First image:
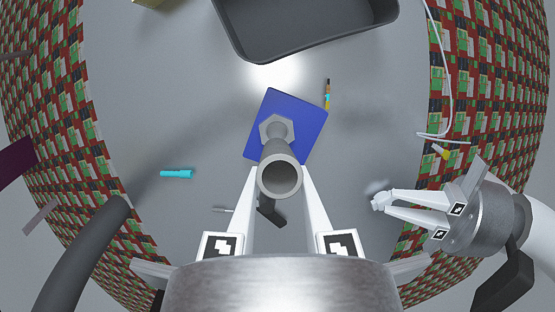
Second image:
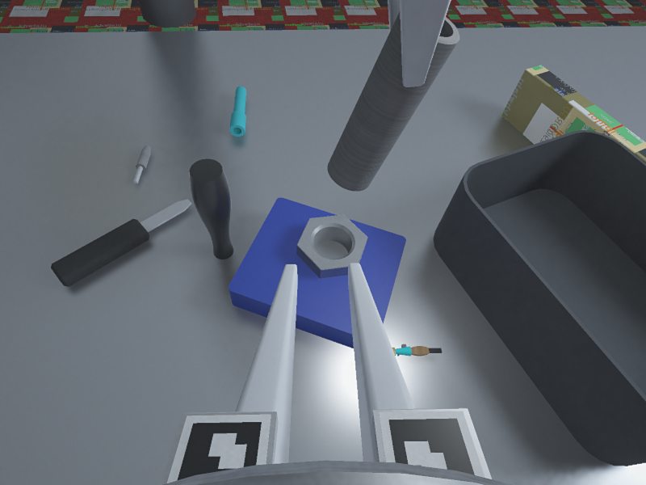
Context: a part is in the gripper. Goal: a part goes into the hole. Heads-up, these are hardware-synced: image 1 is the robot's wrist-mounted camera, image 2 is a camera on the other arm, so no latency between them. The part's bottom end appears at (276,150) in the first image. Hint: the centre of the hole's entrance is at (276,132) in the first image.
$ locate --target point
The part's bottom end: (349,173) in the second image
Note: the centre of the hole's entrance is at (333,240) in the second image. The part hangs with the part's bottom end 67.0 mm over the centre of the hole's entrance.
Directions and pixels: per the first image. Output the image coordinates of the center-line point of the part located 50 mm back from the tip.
(277,161)

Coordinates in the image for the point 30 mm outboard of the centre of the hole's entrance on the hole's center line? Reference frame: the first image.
(277,140)

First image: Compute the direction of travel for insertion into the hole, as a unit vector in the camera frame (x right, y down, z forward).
[-0.02, -0.42, 0.91]

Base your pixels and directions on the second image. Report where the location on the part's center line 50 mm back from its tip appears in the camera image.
(386,103)

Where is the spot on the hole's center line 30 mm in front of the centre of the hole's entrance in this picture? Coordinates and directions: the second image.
(337,214)

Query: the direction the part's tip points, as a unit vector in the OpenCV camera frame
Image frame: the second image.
[-0.32, 0.54, 0.78]

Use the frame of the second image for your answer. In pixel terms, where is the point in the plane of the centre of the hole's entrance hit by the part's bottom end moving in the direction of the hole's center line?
(336,239)

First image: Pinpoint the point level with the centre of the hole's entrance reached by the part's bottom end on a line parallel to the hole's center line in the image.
(276,130)

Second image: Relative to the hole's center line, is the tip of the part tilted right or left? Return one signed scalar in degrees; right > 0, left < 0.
-13.6

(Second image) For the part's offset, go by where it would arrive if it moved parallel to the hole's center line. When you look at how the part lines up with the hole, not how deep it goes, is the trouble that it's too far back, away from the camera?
Yes

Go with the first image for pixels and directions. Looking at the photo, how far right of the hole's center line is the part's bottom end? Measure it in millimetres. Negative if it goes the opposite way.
-0.9
